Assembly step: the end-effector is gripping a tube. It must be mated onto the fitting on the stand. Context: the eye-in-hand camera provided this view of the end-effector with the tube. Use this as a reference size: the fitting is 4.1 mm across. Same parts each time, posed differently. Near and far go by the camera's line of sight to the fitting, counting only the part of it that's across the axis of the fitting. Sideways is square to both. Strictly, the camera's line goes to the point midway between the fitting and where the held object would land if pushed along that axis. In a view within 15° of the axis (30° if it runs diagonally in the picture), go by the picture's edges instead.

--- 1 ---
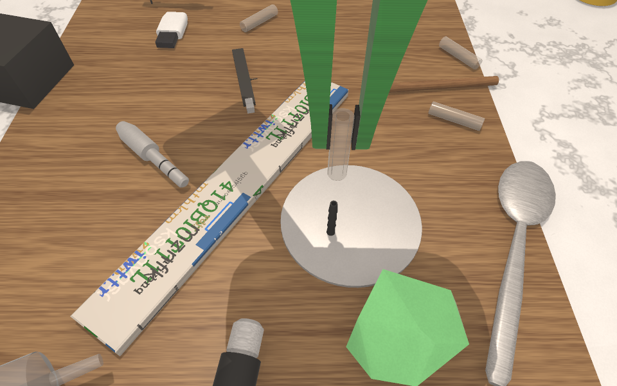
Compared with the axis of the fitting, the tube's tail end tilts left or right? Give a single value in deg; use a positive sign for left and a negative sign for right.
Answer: 0.0

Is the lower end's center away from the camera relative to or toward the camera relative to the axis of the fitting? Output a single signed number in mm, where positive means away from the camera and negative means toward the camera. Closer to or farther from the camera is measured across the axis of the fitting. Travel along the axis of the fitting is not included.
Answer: 0.0

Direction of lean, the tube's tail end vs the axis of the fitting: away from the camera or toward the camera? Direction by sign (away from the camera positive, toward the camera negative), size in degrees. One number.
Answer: 0.0

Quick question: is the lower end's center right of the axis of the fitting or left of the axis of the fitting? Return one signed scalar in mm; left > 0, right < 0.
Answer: 0.0

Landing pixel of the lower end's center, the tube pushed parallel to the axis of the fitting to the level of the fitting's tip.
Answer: (333, 203)

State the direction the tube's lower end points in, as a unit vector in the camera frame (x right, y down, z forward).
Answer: [-0.01, 0.58, 0.81]

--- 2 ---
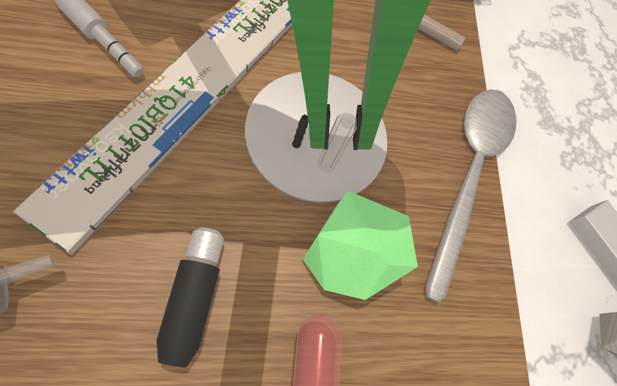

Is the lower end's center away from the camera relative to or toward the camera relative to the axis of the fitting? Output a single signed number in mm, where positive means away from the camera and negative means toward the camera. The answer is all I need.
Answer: -16.2

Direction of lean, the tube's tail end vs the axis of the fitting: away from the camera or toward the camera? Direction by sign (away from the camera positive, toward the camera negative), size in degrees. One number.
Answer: 2.6

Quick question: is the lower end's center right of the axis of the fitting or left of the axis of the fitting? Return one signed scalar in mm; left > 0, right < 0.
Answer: -14.9

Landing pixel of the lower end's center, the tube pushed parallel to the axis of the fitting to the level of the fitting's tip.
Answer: (325, 165)

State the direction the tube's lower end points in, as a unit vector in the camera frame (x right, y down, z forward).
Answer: [-0.18, 0.38, 0.91]

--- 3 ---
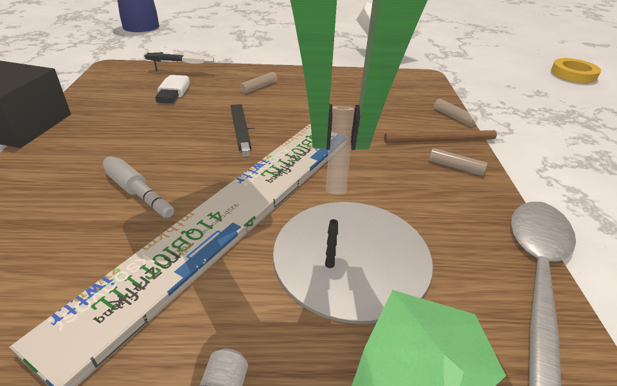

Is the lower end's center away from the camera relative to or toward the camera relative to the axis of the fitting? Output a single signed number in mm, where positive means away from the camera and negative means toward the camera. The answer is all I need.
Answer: 2.6

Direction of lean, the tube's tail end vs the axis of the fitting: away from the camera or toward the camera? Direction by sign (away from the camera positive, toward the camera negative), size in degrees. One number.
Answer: 18.7

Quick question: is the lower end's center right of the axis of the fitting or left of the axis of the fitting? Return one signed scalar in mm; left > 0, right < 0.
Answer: 0.2

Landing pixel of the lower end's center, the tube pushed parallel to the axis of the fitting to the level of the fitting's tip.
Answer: (333, 217)

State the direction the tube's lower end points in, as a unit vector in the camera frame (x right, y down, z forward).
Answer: [-0.06, 0.94, 0.34]

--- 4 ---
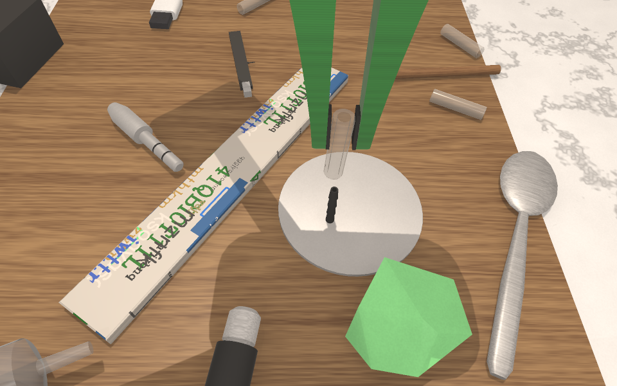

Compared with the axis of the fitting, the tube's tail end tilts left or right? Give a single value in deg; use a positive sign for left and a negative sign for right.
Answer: -2.1

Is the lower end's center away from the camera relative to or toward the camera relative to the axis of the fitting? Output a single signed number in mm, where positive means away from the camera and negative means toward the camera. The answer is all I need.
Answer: -1.0

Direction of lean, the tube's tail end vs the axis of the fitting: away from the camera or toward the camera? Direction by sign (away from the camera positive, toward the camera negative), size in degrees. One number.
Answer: -0.9

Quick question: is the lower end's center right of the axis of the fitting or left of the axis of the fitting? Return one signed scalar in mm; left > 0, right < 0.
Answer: 1.5

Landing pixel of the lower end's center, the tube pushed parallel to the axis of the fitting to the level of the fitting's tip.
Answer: (330, 191)

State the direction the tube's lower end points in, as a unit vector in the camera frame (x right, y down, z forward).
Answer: [-0.07, 0.55, 0.83]

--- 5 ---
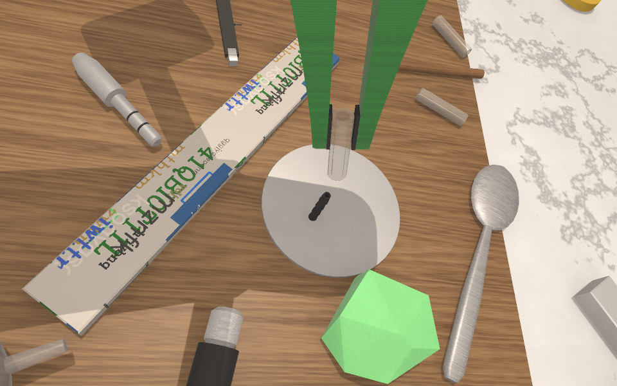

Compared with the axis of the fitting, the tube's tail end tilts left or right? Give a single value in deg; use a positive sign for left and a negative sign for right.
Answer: 16.3

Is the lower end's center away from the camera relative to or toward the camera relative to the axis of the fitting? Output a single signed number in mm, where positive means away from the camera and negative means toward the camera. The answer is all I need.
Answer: 2.8

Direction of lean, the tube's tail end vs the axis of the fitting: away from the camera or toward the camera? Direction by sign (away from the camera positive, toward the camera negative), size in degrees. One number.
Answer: 1.9

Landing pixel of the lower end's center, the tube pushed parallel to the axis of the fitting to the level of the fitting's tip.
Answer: (327, 188)

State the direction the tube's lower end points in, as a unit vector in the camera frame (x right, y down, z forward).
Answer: [-0.01, 0.58, 0.81]

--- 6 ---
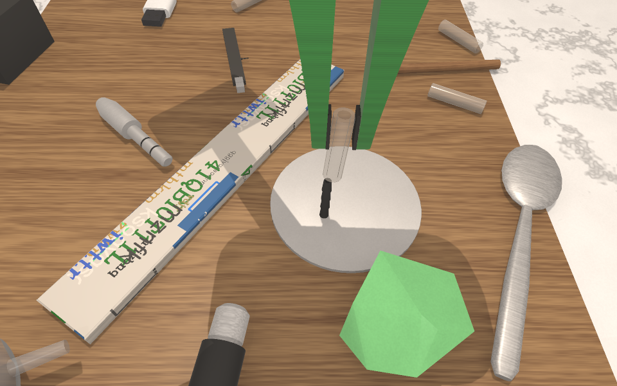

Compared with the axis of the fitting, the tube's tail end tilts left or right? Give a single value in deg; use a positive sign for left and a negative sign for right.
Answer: -3.1

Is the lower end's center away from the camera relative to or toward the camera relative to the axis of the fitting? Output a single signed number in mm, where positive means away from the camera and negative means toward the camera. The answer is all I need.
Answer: -0.6

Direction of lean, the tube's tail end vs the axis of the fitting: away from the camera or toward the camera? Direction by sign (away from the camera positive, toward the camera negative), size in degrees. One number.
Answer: 2.6

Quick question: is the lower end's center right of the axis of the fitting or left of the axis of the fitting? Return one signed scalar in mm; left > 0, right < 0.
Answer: -1.5

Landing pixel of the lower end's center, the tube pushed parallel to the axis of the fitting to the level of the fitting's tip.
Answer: (331, 182)

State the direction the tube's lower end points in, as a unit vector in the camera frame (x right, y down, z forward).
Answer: [-0.09, 0.62, 0.78]

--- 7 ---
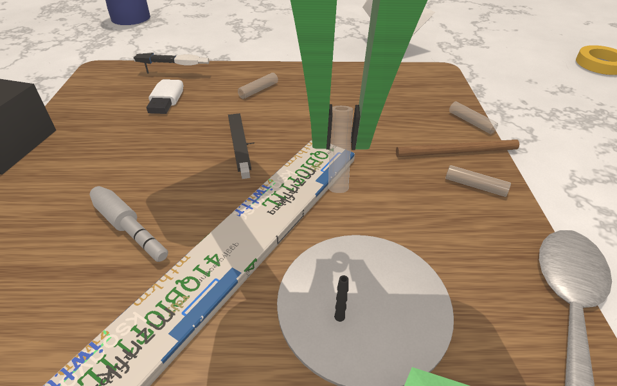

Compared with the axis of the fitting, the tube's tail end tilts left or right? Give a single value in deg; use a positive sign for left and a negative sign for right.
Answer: 2.1

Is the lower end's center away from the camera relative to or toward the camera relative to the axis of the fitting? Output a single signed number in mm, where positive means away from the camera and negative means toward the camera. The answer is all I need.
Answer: 30.6

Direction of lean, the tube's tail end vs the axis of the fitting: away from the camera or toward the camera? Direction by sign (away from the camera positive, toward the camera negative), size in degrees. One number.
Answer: 15.8

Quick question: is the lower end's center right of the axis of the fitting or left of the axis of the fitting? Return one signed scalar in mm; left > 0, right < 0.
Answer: 4.9

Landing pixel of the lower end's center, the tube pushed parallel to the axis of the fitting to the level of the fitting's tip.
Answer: (336, 213)

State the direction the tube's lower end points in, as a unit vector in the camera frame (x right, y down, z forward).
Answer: [-0.01, 0.89, 0.45]

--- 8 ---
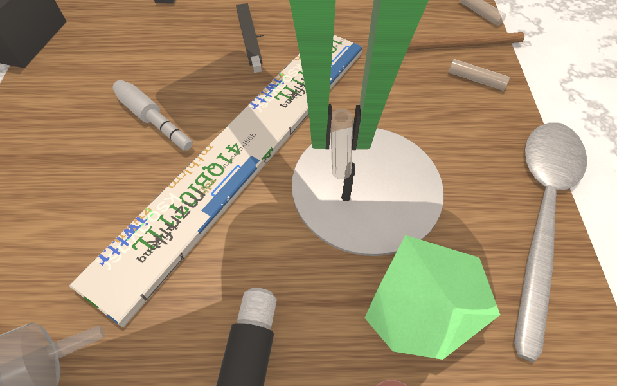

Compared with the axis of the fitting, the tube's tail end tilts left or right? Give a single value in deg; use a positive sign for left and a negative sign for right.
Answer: 4.3

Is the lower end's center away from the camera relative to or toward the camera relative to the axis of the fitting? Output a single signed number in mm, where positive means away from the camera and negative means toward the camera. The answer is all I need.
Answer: -4.1

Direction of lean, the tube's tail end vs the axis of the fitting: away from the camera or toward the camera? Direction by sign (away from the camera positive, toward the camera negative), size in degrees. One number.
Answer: 0.3

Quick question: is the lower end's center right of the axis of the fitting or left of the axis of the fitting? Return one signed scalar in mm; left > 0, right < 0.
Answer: 3.3

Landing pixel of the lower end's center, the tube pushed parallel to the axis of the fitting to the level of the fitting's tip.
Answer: (341, 172)

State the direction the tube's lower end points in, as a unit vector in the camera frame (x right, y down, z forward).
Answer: [0.07, 0.55, 0.83]
